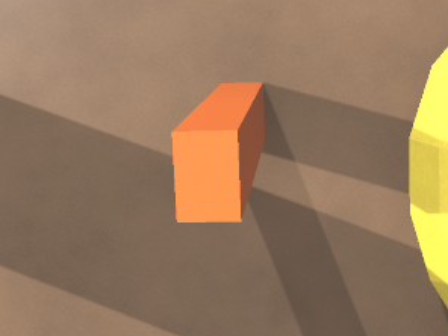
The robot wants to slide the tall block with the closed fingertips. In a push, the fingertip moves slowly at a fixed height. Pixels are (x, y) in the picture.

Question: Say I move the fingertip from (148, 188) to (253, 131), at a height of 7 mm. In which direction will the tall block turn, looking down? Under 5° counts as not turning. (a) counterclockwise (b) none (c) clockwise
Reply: a
